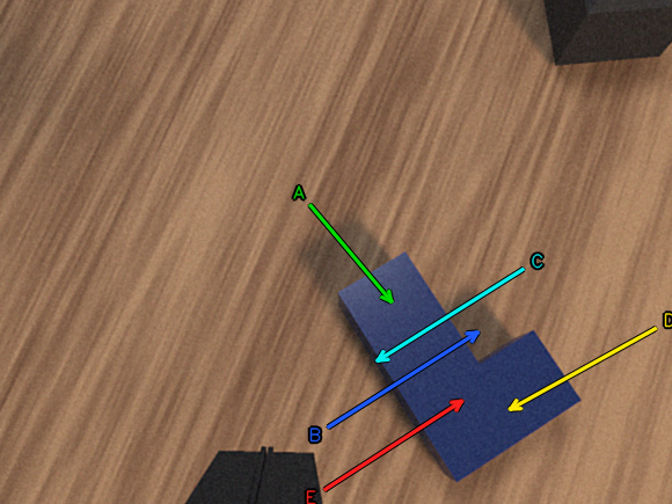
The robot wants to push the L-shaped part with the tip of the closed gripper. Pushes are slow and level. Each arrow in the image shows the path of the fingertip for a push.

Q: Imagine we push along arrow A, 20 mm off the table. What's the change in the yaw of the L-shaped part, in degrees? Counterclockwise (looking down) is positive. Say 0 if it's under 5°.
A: 0
